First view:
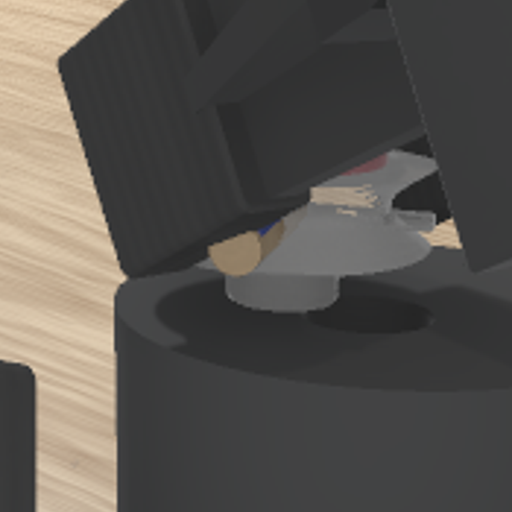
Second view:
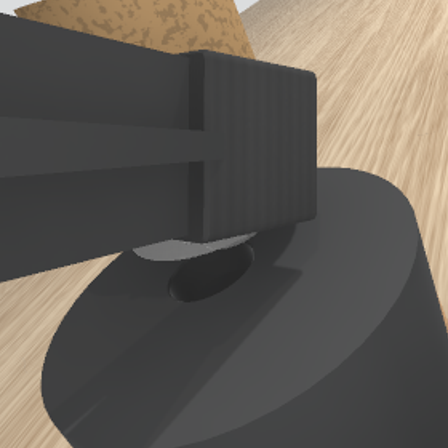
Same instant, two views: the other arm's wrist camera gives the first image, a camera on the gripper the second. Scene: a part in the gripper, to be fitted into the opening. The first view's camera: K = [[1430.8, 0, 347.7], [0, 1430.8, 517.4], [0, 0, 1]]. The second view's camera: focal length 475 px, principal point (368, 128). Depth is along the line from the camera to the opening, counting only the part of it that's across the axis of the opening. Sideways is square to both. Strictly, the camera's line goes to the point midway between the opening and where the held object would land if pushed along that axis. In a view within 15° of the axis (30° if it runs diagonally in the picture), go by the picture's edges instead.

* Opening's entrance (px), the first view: (367, 313)
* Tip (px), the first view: (282, 296)
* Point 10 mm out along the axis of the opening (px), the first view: (372, 227)
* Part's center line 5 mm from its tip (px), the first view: (283, 255)
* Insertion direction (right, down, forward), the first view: [-0.05, 0.91, 0.41]
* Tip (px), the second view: (235, 228)
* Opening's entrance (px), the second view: (211, 268)
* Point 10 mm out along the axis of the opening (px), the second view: (188, 222)
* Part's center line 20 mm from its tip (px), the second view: (194, 139)
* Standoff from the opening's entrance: 0.0002 m
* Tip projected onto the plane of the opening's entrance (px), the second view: (235, 228)
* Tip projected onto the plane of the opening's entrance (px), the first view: (282, 298)
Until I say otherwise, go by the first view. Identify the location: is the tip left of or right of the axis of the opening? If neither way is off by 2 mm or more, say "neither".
Left
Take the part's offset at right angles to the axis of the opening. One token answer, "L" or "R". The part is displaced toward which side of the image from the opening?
L
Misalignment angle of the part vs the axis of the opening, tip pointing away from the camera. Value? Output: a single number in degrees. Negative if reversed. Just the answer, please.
0
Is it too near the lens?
No
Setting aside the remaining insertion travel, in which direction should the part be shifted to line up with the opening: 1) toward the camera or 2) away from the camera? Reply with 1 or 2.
1
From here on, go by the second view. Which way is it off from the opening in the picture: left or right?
Right
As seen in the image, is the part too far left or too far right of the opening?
Too far right
